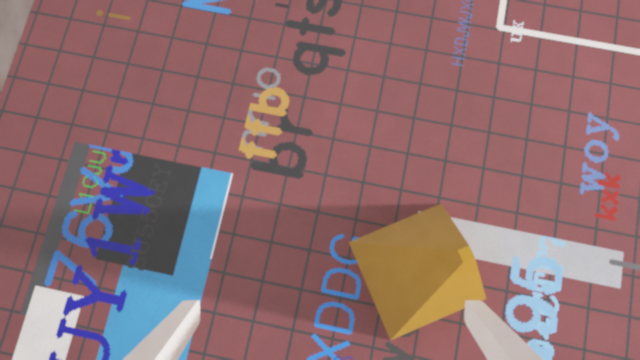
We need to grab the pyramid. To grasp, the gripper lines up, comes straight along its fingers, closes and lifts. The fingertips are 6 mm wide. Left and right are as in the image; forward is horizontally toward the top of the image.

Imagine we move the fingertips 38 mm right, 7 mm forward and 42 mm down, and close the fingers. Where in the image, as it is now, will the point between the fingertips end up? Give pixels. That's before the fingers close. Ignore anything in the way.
[441, 285]

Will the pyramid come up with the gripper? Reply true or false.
true
